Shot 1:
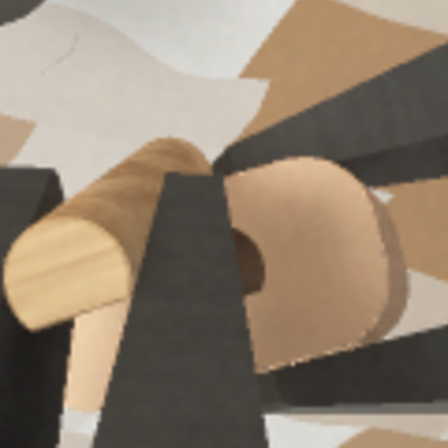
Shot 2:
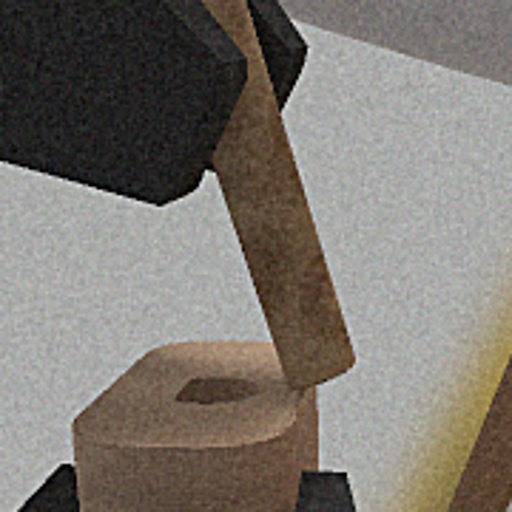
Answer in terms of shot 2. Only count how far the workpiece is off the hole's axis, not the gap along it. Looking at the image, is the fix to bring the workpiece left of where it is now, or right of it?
The fix is to bring it left.
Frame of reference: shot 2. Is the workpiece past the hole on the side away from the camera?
Yes
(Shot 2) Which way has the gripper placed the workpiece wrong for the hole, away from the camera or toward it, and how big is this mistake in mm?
Away from the camera, 0.7 mm.
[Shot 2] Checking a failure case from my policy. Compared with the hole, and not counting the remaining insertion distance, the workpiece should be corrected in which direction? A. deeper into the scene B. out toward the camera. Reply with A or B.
B
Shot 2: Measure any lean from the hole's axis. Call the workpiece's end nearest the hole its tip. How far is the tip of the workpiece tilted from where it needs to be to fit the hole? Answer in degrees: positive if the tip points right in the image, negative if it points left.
+17°
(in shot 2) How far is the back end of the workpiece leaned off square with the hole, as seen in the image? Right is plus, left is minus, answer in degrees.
-17°
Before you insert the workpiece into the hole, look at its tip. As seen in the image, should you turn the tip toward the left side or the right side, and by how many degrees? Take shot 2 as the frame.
The left side, 17 degrees
